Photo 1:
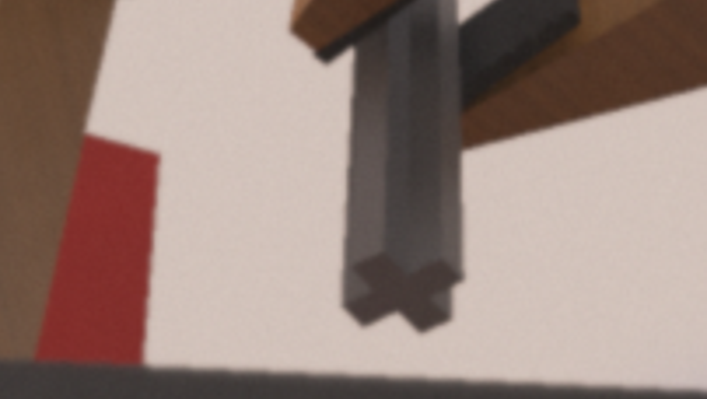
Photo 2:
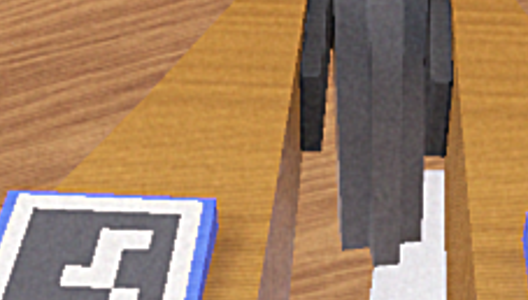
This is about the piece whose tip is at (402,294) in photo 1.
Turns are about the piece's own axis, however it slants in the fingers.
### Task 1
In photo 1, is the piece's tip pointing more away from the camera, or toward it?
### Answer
Toward

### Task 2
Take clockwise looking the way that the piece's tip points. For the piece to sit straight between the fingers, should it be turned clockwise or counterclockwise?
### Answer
Clockwise
